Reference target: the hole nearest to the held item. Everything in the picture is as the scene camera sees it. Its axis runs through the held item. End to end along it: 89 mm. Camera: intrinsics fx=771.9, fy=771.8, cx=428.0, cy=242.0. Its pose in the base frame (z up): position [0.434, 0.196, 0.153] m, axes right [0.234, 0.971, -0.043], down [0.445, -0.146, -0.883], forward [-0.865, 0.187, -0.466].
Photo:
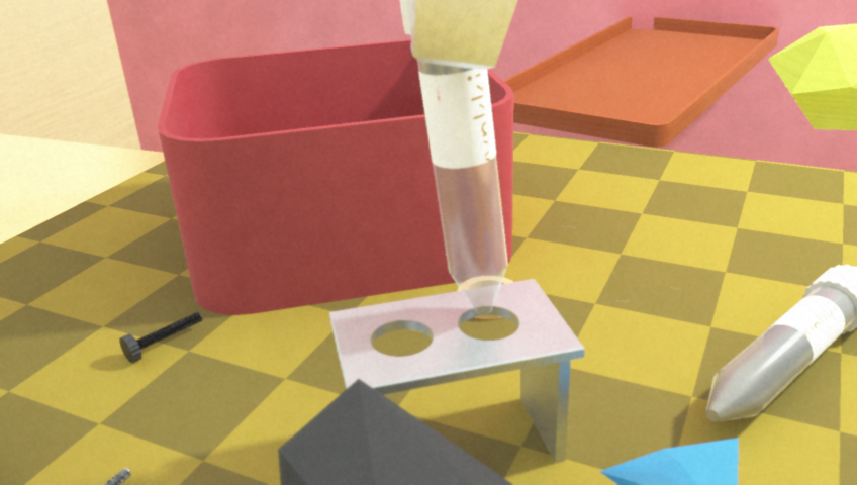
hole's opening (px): (488,322)

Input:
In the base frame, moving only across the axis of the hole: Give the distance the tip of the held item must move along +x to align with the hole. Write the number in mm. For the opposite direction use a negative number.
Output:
5.0
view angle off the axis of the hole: 56 degrees

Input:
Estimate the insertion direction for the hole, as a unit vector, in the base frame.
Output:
[0.00, 0.00, -1.00]
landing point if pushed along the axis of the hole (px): (483,312)
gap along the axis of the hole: 0.3 mm

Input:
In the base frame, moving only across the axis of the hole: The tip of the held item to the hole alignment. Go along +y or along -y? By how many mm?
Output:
-y, 0.3 mm
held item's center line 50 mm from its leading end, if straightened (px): (481,133)
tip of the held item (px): (483,311)
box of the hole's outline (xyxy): [457, 306, 519, 340]

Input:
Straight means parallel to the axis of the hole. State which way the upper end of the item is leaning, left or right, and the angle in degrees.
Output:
Left, 6 degrees

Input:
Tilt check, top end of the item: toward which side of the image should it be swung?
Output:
Right

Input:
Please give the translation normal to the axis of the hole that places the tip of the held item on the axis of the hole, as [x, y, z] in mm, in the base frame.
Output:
[5.0, -0.3, 0.0]

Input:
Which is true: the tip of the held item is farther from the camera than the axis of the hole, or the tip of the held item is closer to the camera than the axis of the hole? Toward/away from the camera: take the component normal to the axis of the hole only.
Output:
farther

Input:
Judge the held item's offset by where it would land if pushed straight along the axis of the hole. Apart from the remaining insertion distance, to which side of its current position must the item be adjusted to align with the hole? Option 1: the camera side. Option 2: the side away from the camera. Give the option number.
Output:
1
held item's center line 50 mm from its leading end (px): (460,133)

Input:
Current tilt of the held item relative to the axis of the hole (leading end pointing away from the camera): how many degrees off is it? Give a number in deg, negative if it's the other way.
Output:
-1
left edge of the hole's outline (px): (457,322)
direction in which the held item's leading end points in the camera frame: [0.14, 0.89, 0.44]
